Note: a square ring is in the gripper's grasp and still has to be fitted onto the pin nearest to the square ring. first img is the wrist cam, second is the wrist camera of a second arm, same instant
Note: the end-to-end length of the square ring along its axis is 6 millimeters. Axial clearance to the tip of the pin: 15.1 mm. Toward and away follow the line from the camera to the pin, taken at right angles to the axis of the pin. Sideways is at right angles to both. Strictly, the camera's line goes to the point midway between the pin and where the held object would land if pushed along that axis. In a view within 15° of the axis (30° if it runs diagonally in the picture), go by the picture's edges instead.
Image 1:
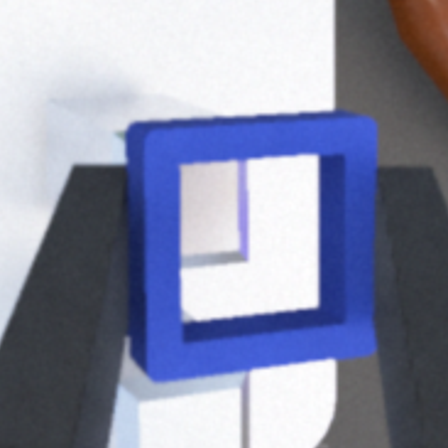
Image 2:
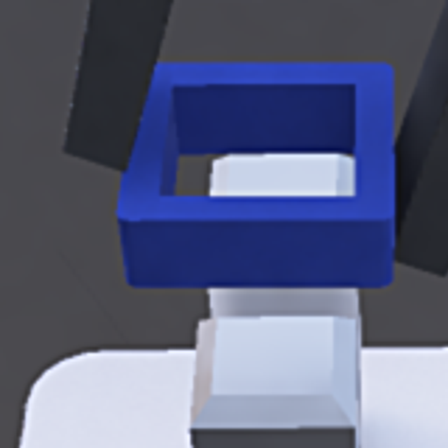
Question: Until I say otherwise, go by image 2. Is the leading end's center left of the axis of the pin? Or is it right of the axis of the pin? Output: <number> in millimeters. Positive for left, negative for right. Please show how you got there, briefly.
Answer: Leading end at [264, 208], pin at [273, 355]
Gap along the axis ≈ 15.1 mm
Pushed straight on, it lands at [273, 355]
Its miss has a component of 0.5 px right
Scale that way ≈ 11.18 px/mm
Offset = 0.5 / 11.18 = 0.0 mm
=> 0.0
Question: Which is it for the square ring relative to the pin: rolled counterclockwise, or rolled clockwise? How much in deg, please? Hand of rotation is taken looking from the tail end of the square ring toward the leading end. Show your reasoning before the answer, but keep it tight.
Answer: Across its leading end, its midline runs from [135, 208] to [392, 208]
Matched to the pin, that would run from [135, 208] to [392, 208]
So it's rolled about 0°
=> 0°
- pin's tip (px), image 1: [188, 202]
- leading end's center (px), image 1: [240, 231]
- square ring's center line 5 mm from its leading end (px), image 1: [259, 243]
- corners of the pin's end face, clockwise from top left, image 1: [136, 153], [237, 146], [238, 249], [138, 259]
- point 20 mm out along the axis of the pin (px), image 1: [260, 242]
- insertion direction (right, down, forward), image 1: [-0.38, -0.05, 0.92]
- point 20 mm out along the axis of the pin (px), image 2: [260, 155]
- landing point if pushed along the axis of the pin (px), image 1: [187, 202]
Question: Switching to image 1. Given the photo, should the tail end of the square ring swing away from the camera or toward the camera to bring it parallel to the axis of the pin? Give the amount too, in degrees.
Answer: away, 1°
